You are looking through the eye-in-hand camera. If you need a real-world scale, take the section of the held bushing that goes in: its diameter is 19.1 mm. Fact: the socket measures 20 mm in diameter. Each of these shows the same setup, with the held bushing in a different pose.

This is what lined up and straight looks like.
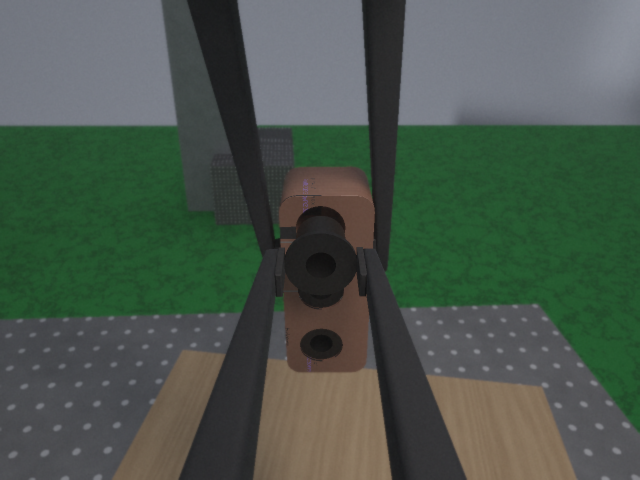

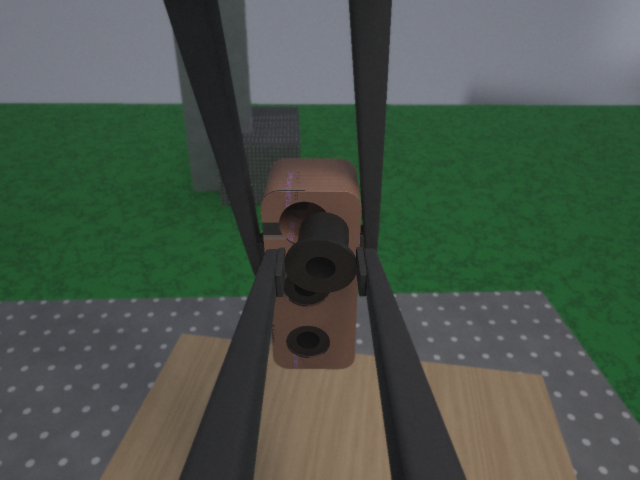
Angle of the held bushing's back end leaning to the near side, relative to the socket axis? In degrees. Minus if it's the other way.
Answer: -8.9
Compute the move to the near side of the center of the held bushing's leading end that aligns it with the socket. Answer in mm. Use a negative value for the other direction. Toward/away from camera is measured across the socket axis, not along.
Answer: 2
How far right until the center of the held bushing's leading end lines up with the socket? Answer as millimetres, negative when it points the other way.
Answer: -8
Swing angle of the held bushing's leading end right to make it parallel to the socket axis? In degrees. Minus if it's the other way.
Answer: -3.0

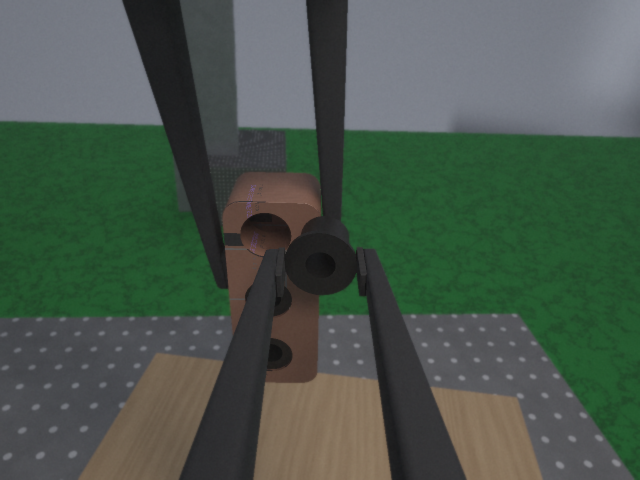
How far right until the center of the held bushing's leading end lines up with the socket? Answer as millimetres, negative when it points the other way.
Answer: -23
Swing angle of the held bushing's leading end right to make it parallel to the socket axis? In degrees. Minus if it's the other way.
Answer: -5.2

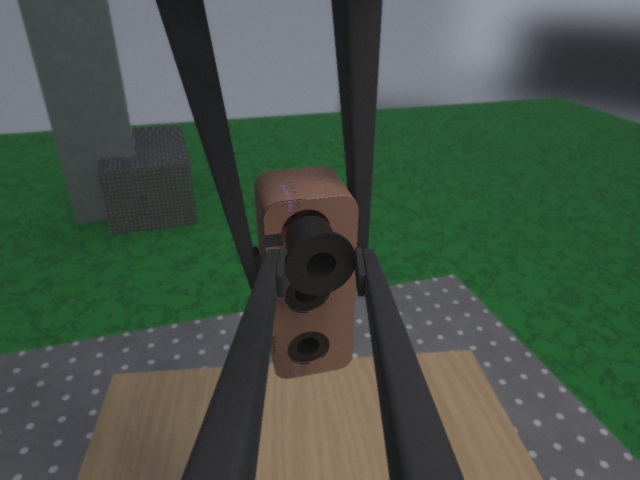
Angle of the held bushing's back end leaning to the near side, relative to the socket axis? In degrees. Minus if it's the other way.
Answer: -0.1
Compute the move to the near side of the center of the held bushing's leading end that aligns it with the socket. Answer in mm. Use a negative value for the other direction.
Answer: 0
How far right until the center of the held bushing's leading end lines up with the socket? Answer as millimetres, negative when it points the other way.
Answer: 0
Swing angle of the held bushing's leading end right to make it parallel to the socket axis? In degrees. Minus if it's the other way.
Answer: 0.1

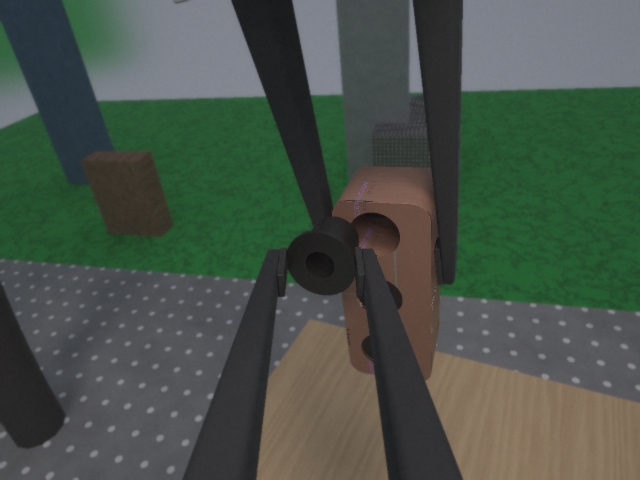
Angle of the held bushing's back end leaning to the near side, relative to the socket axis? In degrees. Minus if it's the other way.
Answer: 4.8
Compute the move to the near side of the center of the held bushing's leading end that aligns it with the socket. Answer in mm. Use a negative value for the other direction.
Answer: 6
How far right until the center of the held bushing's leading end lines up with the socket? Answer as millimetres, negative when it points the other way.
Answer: 13

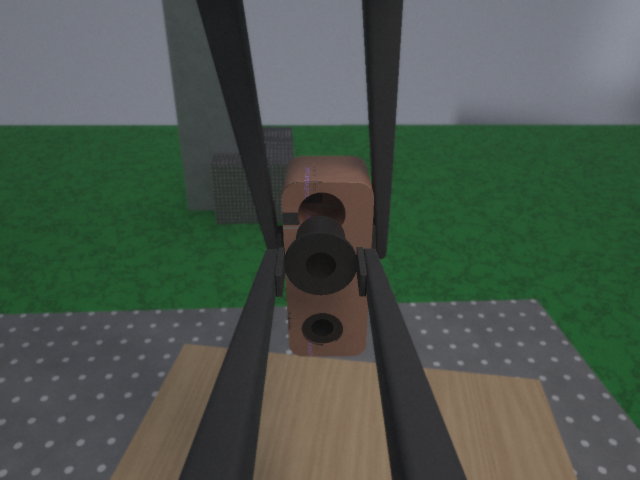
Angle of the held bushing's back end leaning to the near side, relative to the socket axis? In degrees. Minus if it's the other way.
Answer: 0.0
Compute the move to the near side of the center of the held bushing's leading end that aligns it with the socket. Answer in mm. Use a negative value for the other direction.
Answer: 2
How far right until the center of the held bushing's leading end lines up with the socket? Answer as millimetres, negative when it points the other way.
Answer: 1
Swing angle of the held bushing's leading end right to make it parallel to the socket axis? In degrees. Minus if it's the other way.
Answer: 0.0

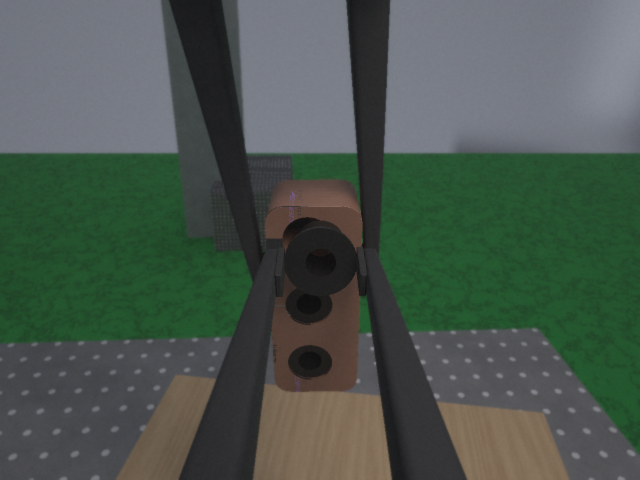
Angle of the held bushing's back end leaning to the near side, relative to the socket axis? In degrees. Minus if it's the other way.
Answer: 7.0
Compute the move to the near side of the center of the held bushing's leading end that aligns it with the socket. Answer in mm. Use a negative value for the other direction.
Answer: 0
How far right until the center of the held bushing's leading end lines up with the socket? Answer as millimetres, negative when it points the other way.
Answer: -5
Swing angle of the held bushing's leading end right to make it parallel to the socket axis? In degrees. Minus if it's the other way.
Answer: 0.1

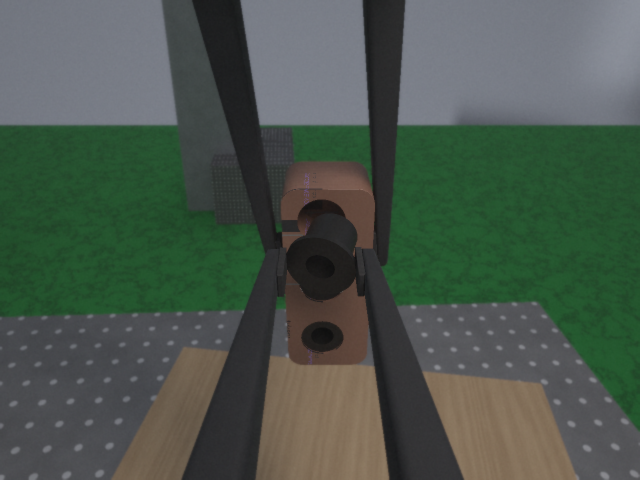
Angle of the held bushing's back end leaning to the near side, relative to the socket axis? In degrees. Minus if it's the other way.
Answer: -7.7
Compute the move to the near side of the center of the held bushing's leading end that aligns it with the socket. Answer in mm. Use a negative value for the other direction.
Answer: -1
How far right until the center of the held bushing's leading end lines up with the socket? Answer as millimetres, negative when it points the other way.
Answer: -4
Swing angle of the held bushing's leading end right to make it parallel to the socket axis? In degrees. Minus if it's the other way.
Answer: -15.1
